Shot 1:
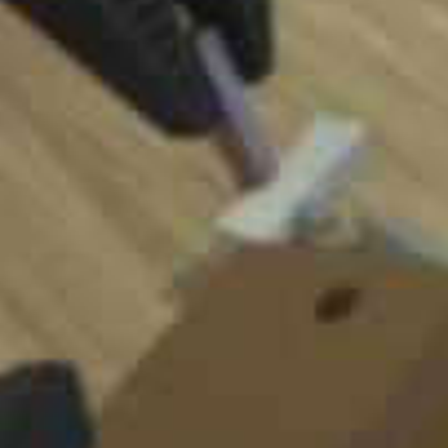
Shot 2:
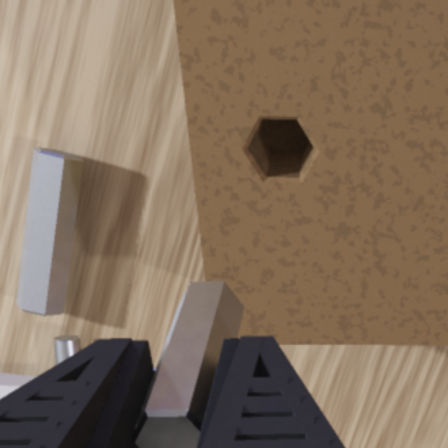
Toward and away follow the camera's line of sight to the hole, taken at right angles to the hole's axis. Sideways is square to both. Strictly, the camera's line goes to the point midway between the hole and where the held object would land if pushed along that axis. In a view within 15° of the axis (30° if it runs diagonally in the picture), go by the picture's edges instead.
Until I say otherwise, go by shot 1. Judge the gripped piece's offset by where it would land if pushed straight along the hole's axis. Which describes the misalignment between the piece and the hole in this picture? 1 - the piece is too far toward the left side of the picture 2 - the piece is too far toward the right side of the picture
1
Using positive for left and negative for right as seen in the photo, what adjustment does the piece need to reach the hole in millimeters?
-2.3 mm
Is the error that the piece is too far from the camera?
Yes
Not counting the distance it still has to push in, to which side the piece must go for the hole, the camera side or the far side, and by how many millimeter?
To the camera side, 17.4 mm.
